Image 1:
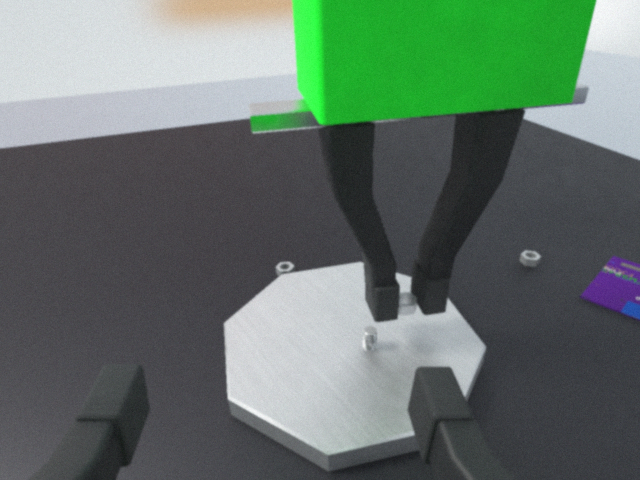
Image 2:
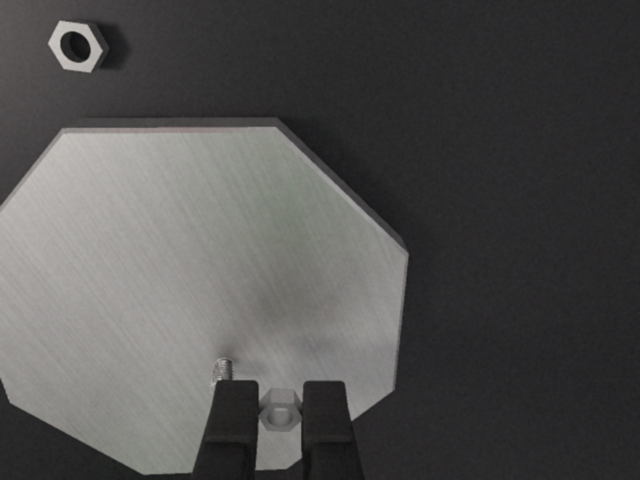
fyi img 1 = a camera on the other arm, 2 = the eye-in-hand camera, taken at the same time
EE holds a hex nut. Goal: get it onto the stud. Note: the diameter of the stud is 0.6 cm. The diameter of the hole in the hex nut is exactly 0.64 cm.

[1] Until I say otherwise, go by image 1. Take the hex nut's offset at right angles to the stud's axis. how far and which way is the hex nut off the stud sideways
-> 14.1 mm right

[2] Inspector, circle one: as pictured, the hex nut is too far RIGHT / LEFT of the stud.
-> Right

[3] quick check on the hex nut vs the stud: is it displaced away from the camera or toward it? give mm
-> away from the camera, 8.0 mm

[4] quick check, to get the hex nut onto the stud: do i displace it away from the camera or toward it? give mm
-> toward the camera, 8.0 mm

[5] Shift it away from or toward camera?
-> Toward
